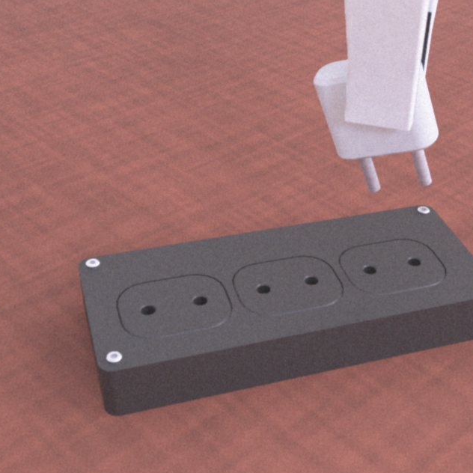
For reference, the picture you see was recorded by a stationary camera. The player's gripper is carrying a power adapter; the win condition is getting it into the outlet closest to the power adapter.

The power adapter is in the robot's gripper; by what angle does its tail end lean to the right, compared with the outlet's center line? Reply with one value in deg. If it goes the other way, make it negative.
-20
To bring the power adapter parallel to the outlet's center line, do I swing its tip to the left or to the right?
left
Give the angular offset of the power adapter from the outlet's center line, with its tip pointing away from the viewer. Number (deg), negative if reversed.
4
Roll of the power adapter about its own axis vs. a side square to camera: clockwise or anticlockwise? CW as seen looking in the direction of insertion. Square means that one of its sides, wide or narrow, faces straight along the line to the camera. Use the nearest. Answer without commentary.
clockwise
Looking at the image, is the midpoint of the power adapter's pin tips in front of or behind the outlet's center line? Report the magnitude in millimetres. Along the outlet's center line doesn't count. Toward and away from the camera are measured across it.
3 mm in front
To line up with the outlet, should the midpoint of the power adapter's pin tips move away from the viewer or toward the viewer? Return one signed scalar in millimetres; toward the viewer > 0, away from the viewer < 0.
-3
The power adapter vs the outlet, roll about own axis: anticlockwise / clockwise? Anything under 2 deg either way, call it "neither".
clockwise
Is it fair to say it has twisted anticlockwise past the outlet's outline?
No
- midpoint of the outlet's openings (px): (392, 265)
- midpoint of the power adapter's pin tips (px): (400, 186)
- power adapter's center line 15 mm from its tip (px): (389, 151)
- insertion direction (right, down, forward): [-0.04, 0.80, 0.60]
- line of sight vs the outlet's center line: 54 deg
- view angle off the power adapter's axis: 57 deg
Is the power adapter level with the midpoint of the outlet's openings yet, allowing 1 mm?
no
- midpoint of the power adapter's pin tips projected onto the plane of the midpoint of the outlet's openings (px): (388, 269)
